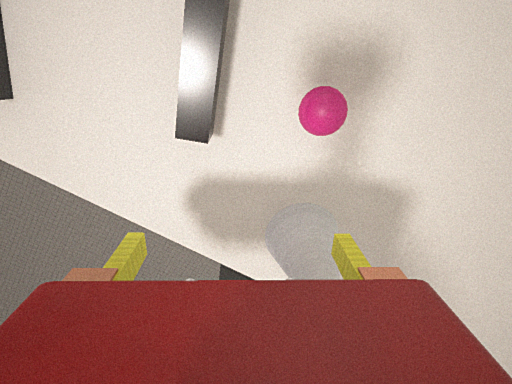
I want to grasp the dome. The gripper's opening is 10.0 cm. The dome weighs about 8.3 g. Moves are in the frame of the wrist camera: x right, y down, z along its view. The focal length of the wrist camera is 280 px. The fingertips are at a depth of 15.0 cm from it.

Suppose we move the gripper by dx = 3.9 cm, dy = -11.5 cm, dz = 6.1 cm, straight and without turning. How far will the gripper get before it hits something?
About 8.2 cm

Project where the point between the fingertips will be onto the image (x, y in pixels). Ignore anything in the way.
(297, 75)

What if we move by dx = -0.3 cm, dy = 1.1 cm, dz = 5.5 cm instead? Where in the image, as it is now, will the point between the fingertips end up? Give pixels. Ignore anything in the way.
(241, 244)

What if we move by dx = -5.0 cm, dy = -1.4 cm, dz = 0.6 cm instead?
(151, 216)

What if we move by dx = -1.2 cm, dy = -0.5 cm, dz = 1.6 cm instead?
(222, 229)

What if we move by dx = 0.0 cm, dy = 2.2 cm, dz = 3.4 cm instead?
(243, 266)
